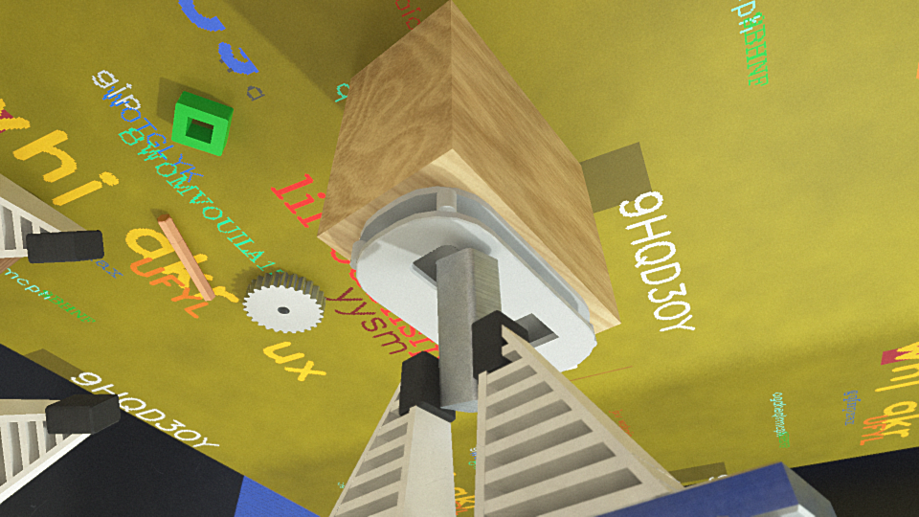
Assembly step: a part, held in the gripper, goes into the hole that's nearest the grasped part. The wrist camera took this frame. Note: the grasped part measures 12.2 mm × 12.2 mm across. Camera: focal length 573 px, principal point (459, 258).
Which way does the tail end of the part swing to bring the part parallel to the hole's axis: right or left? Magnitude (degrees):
Left, 2°

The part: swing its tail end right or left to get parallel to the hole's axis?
Left

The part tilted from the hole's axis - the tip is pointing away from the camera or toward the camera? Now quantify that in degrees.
Toward, 18°

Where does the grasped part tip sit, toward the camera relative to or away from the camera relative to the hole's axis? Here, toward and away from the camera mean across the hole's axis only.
Toward

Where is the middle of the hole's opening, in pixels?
(444, 269)

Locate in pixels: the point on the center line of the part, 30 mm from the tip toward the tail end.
(473, 379)

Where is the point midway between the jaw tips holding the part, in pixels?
(463, 346)

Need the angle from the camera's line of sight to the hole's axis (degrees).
48°

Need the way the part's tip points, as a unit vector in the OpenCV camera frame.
[-0.04, -0.91, 0.41]

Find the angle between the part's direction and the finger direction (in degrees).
19°

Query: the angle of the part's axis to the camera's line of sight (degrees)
66°

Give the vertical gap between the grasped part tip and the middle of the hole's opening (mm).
2.6 mm

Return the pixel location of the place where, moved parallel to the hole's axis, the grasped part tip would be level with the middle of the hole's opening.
(466, 253)
